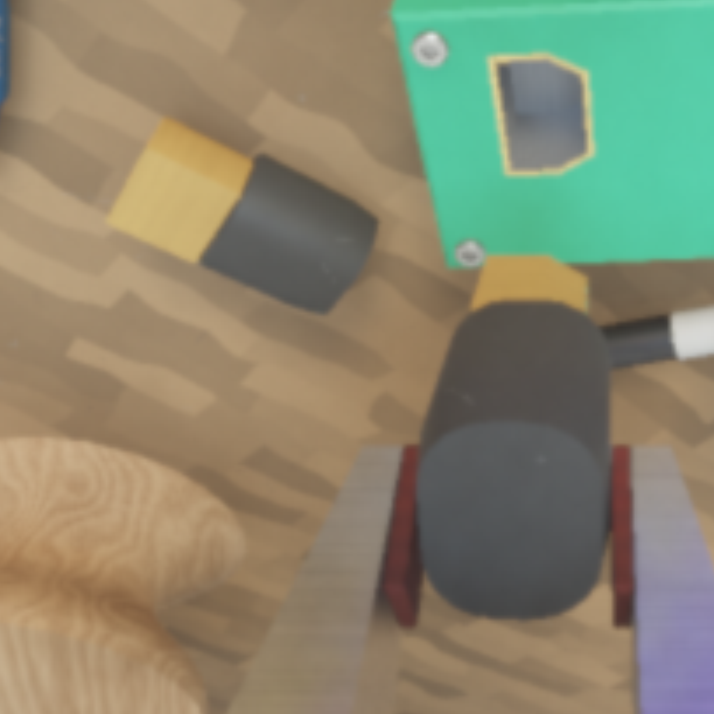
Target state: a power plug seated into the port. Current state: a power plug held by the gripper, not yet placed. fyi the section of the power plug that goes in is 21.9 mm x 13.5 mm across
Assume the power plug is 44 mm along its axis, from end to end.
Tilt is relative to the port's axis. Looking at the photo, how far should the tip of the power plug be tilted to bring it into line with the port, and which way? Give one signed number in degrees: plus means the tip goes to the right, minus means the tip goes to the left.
-2°
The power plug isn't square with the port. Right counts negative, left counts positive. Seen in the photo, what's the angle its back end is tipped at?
2°
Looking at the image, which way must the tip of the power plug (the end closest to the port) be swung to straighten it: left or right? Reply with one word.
left
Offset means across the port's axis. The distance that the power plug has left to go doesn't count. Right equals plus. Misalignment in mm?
1 mm
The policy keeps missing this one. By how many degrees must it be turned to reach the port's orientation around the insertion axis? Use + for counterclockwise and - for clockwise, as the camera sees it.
3°
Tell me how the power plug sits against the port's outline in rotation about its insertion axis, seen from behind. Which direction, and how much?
Clockwise, 3 degrees
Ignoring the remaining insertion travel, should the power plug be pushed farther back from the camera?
No.
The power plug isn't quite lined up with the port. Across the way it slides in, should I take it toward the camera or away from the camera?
toward
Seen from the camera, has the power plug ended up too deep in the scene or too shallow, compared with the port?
Too deep
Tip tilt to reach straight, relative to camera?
21° toward the camera.
